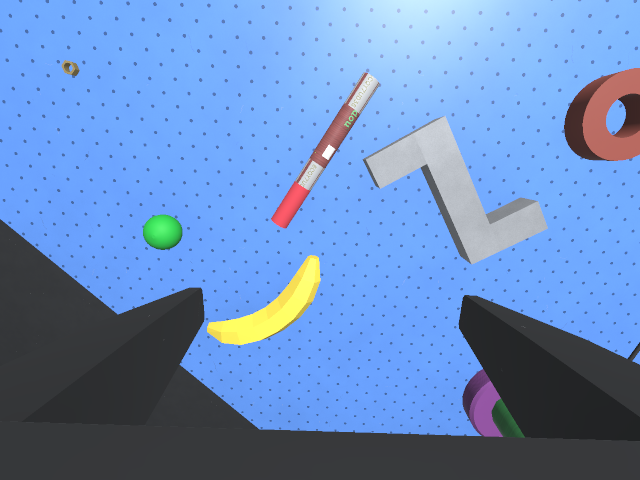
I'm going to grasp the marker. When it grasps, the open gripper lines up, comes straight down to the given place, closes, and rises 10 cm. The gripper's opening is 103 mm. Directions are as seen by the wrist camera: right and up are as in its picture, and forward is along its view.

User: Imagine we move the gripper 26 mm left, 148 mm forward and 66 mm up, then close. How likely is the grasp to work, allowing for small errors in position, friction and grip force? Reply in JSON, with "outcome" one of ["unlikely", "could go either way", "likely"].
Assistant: {"outcome": "likely"}

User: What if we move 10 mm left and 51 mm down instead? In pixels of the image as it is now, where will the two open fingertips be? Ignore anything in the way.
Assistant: [178, 430] and [434, 438]

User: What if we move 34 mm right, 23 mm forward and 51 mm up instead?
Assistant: [292, 186] and [509, 192]

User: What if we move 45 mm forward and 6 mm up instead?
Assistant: [234, 275] and [422, 280]

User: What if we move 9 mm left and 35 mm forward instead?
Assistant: [212, 289] and [412, 295]
